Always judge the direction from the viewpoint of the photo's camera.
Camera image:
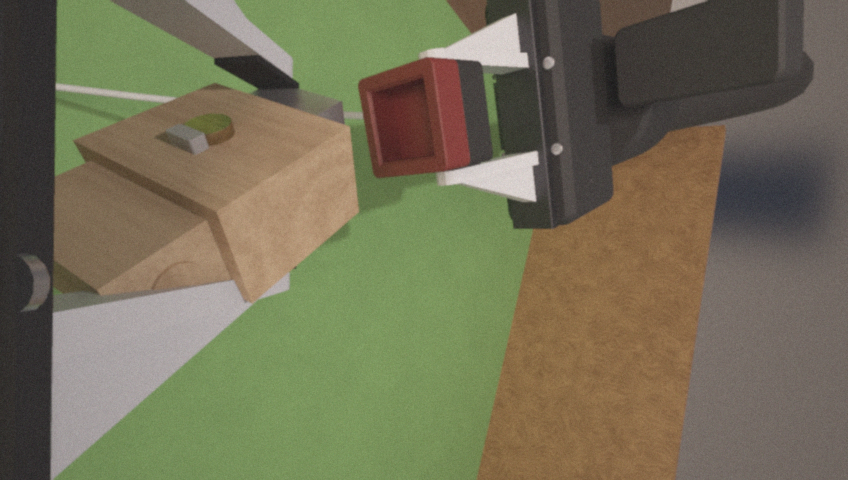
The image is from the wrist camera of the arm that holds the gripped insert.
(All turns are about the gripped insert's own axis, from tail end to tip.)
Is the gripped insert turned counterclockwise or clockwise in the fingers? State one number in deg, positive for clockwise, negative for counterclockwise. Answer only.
24
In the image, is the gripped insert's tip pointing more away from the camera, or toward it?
Away
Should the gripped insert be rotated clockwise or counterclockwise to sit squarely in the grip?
Counterclockwise
